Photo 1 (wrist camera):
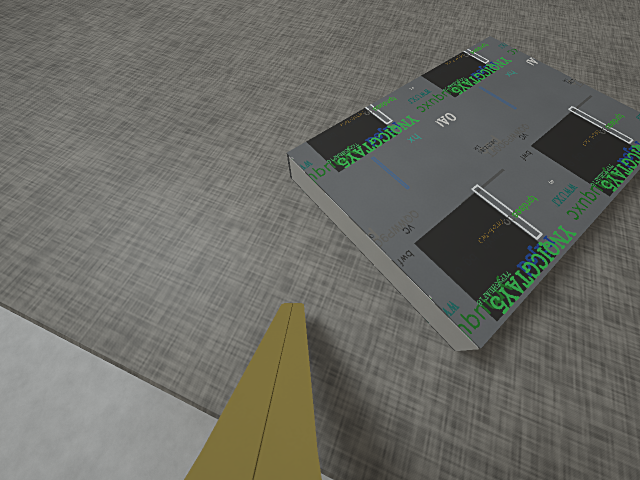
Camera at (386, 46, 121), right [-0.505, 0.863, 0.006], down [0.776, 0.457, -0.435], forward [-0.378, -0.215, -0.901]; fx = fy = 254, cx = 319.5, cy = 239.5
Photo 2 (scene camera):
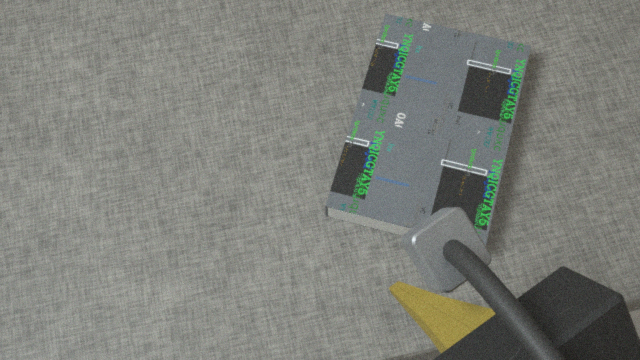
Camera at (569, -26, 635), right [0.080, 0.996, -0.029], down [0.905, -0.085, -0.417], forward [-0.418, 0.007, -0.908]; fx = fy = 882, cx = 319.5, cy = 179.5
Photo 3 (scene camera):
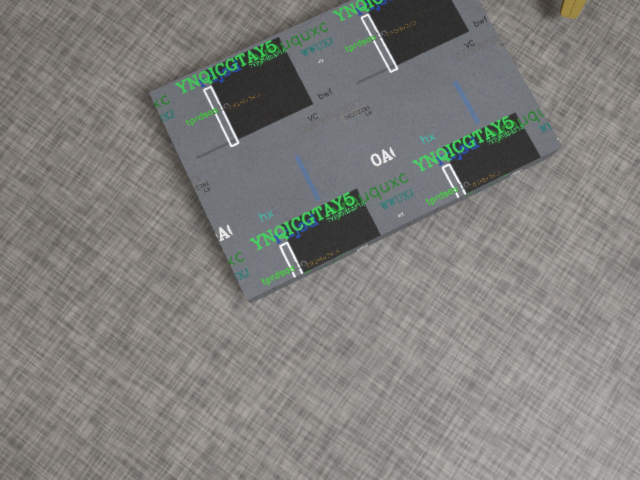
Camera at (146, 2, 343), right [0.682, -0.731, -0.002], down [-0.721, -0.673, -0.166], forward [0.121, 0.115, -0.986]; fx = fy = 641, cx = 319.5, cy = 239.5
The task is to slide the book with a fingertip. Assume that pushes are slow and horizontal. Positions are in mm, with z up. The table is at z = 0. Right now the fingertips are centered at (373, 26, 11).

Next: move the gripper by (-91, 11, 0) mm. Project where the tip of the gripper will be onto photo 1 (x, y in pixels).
(399, 174)

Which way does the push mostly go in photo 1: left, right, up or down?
up

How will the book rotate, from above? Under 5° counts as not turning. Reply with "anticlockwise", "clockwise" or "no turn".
clockwise

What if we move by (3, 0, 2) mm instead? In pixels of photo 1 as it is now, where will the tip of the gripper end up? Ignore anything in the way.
(289, 311)
